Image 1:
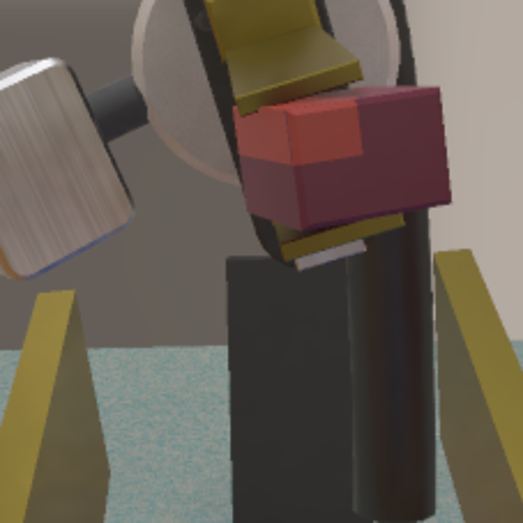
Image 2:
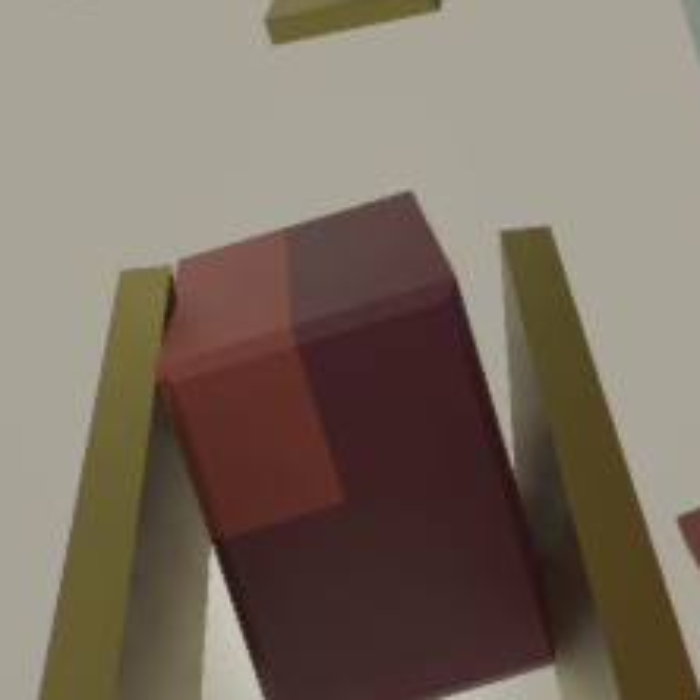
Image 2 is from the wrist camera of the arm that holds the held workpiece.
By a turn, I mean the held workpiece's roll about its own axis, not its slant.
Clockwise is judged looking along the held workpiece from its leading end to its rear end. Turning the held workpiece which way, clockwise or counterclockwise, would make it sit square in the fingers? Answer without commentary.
Counterclockwise
